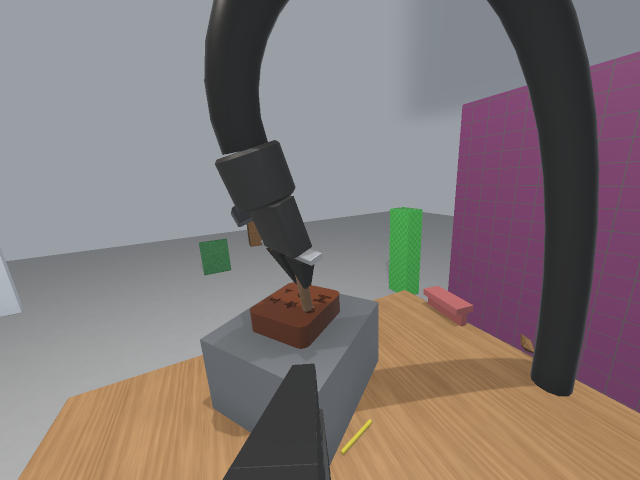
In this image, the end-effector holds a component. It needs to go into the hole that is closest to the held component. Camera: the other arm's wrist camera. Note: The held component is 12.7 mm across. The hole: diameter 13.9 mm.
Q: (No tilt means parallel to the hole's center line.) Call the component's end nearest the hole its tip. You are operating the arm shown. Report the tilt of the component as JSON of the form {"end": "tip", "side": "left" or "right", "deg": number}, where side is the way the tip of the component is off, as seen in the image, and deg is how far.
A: {"end": "tip", "side": "right", "deg": 7}
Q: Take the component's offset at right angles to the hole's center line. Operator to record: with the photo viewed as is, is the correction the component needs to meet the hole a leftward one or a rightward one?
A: Rightward
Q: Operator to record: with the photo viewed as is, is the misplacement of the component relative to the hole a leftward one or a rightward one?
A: Leftward
